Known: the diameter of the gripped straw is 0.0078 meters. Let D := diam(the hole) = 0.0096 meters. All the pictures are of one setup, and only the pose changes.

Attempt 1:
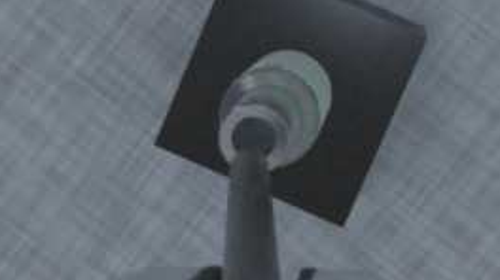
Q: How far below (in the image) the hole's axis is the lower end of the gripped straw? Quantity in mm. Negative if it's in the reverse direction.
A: 3
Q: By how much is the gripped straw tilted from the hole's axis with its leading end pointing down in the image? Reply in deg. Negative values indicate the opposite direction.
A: 0
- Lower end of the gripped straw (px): (249, 167)

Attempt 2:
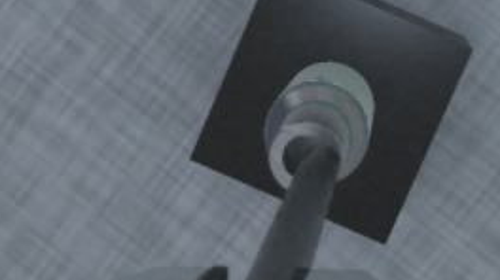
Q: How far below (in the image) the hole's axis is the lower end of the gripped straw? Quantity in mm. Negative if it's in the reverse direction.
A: 0
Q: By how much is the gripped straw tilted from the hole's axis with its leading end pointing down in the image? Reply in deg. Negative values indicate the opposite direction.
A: 0
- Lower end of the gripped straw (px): (321, 163)
